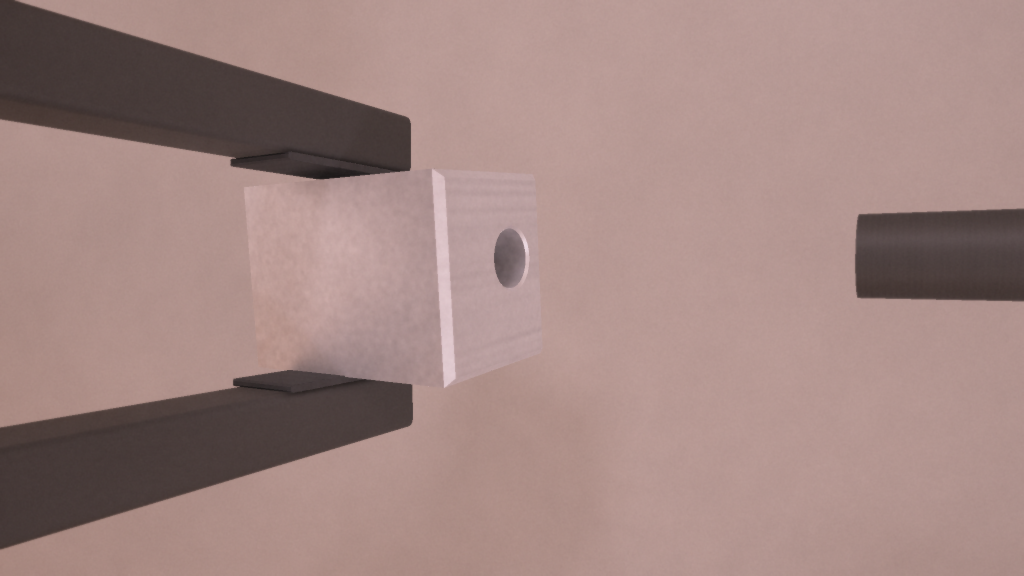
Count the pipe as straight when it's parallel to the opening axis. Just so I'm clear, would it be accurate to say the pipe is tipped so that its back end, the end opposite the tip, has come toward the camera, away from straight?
No
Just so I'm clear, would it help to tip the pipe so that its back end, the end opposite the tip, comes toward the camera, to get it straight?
Yes
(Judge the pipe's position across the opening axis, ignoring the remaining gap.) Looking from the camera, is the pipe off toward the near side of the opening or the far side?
Near side
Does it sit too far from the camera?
No.
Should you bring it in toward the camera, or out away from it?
Out away from it
